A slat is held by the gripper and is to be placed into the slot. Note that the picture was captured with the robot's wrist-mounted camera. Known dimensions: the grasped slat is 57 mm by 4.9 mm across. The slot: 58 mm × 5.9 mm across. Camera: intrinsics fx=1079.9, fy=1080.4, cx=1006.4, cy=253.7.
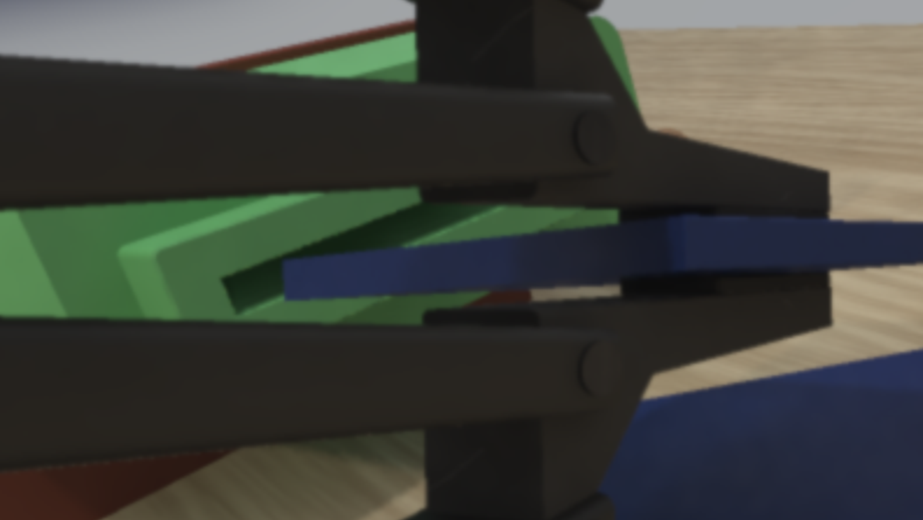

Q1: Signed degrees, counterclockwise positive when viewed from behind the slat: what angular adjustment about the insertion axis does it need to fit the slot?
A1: +21

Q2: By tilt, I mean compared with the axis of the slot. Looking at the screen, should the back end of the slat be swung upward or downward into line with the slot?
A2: downward

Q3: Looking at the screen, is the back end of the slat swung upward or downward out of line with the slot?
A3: upward

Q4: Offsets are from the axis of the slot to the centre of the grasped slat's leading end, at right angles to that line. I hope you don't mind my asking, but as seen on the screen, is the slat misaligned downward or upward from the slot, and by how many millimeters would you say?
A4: Downward, 6.8 mm

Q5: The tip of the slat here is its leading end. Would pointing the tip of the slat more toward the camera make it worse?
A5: No

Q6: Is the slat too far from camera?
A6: No
